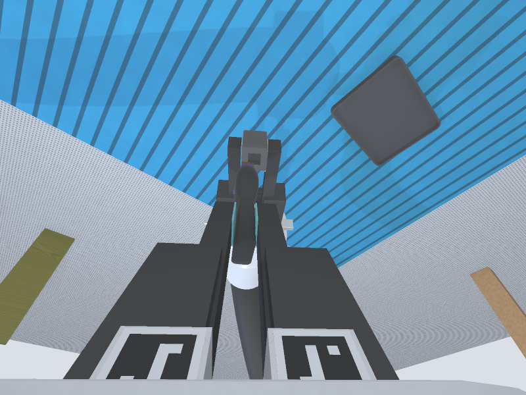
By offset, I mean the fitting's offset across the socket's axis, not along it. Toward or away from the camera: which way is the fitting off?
Toward the camera
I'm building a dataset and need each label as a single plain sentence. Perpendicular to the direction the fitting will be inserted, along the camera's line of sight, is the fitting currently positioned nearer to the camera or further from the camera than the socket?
It is positioned nearer to the camera.
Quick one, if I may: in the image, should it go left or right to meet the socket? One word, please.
right
